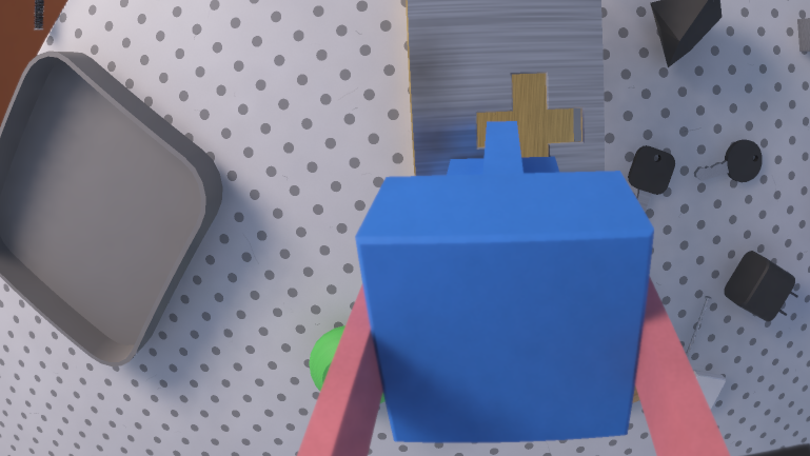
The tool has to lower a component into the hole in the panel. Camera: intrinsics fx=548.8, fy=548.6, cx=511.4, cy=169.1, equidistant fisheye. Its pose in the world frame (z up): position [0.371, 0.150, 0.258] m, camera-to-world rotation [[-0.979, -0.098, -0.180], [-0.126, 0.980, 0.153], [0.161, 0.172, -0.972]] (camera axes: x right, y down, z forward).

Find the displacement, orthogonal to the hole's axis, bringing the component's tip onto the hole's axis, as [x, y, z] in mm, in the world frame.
[-9.1, -17.0, 0.0]

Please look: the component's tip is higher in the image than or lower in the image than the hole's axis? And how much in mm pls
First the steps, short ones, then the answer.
Leading end at (503, 171), hole at (531, 127)
Gap along the axis ≈ 4.1 mm
Pushed straight in, it lands at (501, 169)
Its miss has a component of 41.5 px toward the bottom of the picture
Scale that way ≈ 2.64 px/mm
Offset = 41.5 / 2.64 = 15.7 mm
=> lower, 15.7 mm

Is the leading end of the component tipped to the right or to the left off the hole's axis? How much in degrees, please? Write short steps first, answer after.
Leading end at (503, 171)
50 mm back along its center line: (504, 232)
If it were straight, that would be at (529, 203)
The difference has a component of 23.6 px to the left
At about 3.5 px/mm, that's 23.6 / 3.5 = 6.7 mm
Its tail end leans asin(6.7 / 50) = 8° that way, so its leading end points to the right
=> right, 8°

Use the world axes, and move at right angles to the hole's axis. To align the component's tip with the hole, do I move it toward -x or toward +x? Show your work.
Move to the right ≈ 11.2 mm, along [-0.99, -0.13, 0.00]
Move toward the bottom of the picture ≈ -15.7 mm, along [-0.13, 0.99, 0.00]
x: 11.2 × -0.99 + -15.7 × -0.13 = -9.0 mm
=> -x

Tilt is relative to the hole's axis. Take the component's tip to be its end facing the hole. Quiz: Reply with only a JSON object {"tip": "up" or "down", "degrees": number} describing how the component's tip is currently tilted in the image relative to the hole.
{"tip": "up", "degrees": 10}

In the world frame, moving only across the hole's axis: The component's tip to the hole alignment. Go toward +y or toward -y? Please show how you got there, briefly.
Move to the right ≈ 11.2 mm, along [-0.99, -0.13, 0.00]
Move toward the bottom of the picture ≈ -15.7 mm, along [-0.13, 0.99, 0.00]
y: 11.2 × -0.13 + -15.7 × 0.99 = -17.0 mm
=> -y

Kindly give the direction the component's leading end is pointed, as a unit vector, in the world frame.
[-0.11, -0.19, -0.98]
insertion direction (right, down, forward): [-0.16, -0.17, 0.97]
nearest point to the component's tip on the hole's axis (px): (533, 128)
